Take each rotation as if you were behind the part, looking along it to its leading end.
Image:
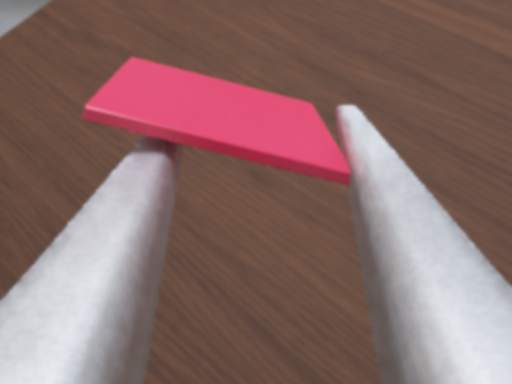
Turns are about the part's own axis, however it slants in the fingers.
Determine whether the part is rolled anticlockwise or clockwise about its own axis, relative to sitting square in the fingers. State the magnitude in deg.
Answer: 15° clockwise
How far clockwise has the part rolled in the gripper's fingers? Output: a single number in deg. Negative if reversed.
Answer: 15
